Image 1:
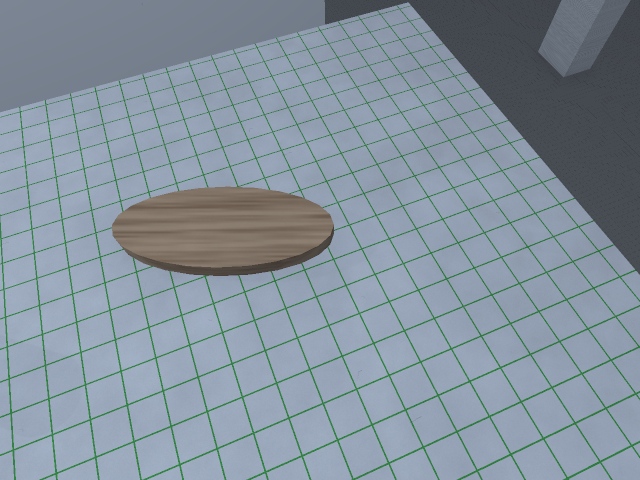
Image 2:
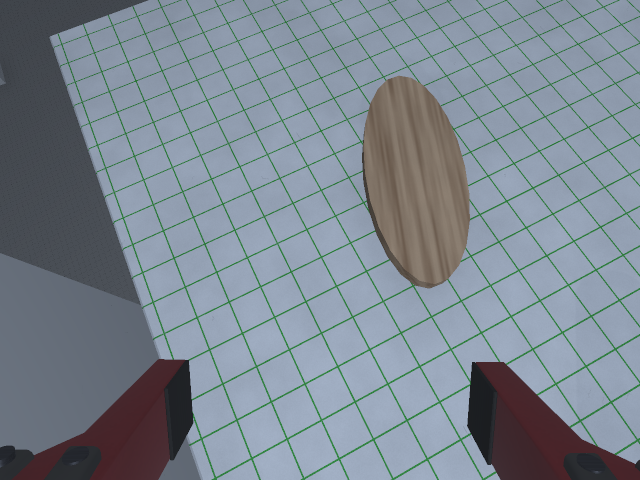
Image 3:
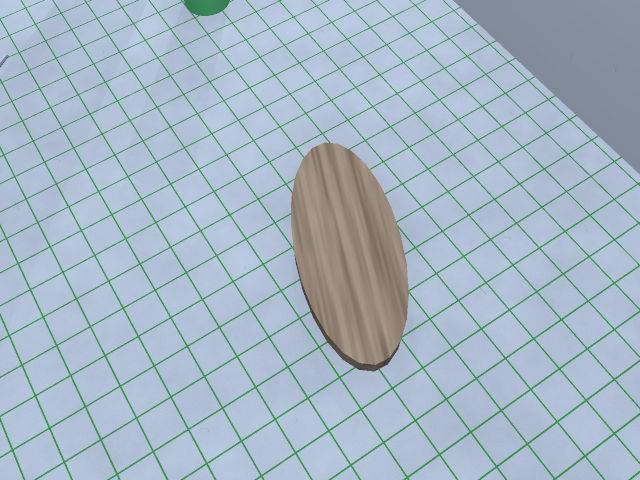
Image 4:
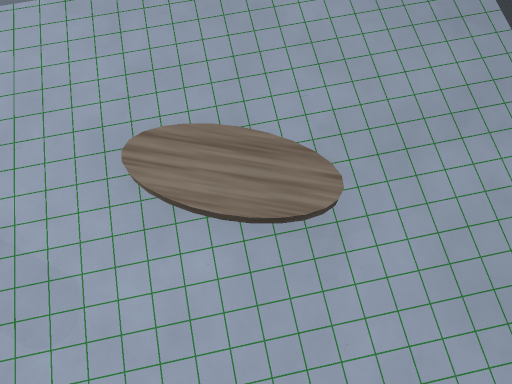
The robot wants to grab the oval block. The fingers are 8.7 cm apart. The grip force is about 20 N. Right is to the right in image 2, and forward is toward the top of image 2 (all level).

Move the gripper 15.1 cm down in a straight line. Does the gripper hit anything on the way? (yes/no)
yes
